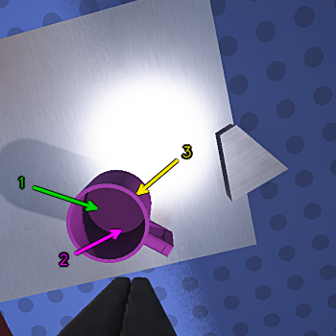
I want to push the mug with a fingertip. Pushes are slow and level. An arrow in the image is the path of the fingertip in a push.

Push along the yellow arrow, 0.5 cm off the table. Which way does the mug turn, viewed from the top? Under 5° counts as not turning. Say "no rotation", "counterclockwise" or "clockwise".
no rotation
